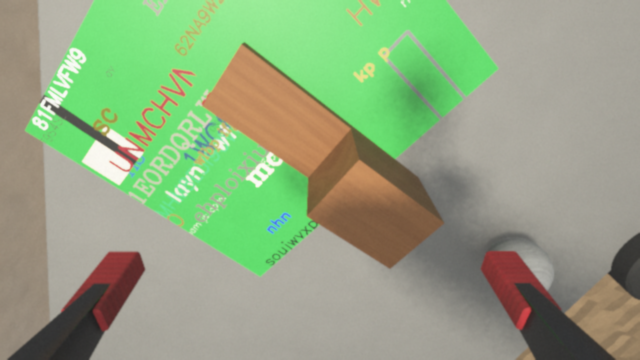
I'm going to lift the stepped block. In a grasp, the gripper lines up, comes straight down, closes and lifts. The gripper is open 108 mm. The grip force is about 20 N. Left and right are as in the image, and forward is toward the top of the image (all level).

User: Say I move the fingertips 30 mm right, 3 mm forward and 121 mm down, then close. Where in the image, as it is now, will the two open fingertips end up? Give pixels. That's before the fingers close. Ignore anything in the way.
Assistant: [276, 123] and [445, 124]

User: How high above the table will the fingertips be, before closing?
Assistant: 39 mm

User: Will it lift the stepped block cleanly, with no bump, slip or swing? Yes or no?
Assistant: No

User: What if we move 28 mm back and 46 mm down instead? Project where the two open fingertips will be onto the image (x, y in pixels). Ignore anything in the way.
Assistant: [202, 237] and [426, 237]

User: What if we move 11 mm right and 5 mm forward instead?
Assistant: [174, 247] and [520, 247]
